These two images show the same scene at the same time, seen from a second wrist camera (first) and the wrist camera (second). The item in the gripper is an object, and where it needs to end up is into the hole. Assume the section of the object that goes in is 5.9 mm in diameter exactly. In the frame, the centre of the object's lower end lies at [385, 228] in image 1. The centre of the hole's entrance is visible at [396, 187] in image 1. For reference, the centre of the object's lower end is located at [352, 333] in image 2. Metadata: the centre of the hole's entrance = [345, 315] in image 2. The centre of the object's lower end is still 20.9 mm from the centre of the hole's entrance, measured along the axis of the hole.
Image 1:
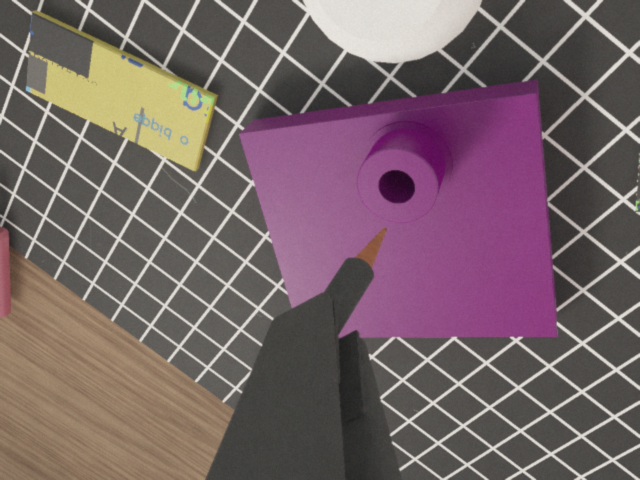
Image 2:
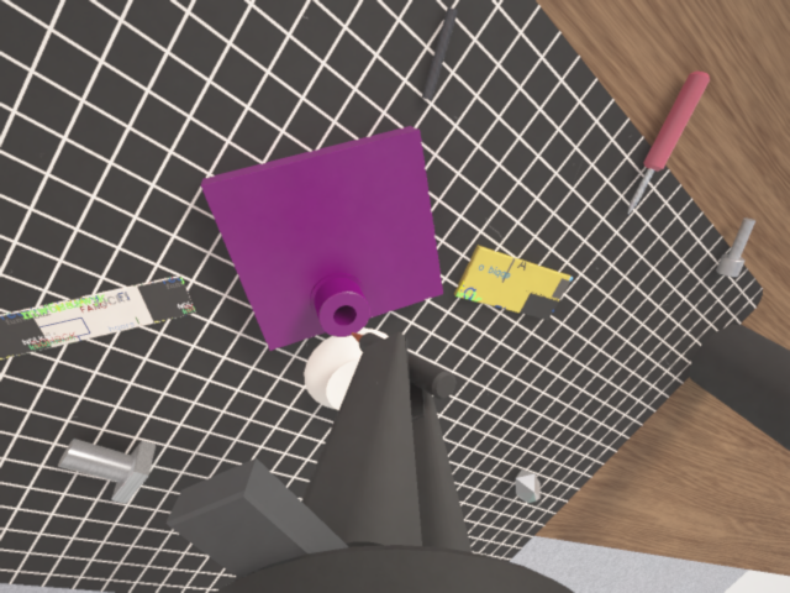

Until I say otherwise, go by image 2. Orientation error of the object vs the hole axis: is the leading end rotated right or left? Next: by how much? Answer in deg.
17° left

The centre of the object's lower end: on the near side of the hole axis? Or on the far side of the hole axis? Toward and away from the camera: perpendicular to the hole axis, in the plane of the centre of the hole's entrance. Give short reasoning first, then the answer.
Image 2: leading end at [352, 333], hole at [345, 315]
Image 1: leading end at [385, 228], hole at [396, 187]
Let g be the gap along the axis, d the offset away from image 2's camera, and s the offset to the right in image 2
s ≈ -0.1 mm
In image 2 it looks 8.4 mm out along the axis: 0.53 g + 0.85 d = 8.4
In image 1 it looks 11.8 mm out along the axis: 0.47 g - 0.7 d + 0.54 s = 11.8
Solving: g = 20.7 mm, d = -3.0 mm
Final answer: Near side

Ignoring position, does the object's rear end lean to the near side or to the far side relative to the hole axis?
Near side

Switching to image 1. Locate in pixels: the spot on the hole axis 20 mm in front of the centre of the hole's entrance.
[382, 217]

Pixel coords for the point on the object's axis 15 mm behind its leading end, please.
[361, 266]

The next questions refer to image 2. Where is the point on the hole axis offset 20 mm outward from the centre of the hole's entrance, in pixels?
[354, 337]

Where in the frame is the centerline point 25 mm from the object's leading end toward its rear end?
[378, 348]

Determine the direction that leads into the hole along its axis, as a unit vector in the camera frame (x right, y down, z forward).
[-0.30, -0.45, 0.84]

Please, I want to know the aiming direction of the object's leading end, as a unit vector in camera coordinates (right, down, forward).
[-0.49, -0.16, 0.85]

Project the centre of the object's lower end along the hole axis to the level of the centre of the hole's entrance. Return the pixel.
[342, 310]

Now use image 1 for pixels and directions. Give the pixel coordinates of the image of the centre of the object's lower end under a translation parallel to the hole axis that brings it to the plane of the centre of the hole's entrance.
[399, 195]

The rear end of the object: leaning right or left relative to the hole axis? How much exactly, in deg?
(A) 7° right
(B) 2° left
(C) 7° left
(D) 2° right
C

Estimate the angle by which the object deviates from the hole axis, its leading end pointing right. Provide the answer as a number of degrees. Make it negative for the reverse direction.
7
